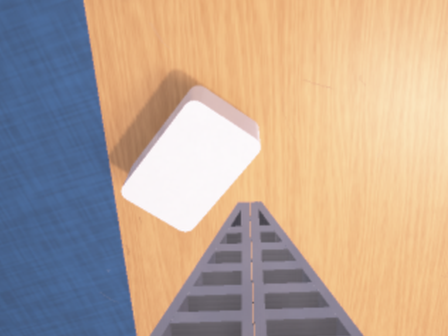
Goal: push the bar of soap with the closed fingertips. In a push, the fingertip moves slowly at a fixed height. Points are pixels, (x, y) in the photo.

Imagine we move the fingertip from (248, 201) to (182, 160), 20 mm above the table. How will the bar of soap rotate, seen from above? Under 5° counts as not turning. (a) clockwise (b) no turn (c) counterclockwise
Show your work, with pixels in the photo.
In the photo, it goes mostly left.
The center of mass is at (191, 159). Projected to the push's height, it's at (190, 165).
The push's line passes through the center of mass.
Pushing left, through the center of mass, slides it with almost no turn.
Answer: b
